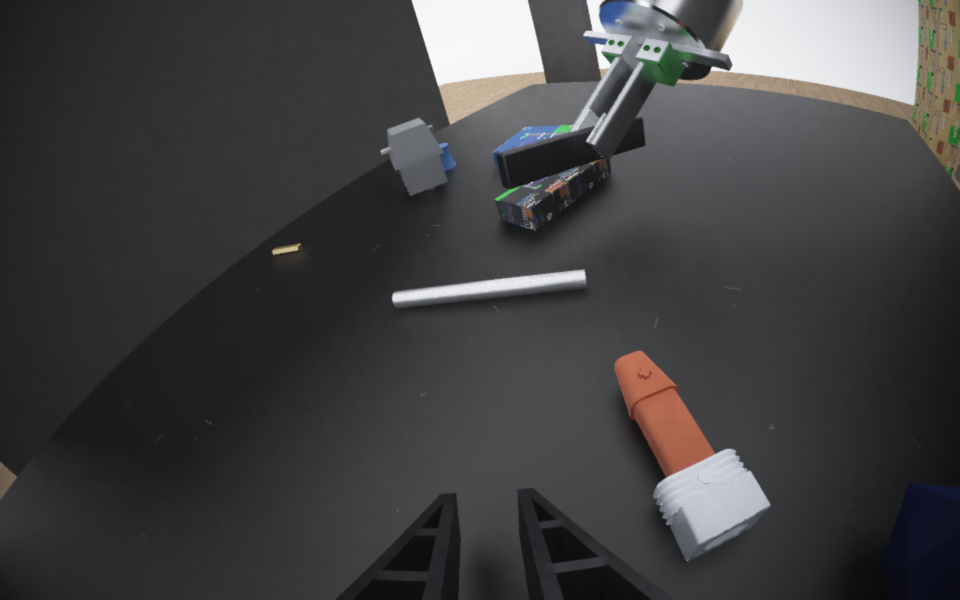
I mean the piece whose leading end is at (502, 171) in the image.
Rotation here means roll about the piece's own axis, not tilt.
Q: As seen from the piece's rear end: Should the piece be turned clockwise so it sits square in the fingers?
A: no
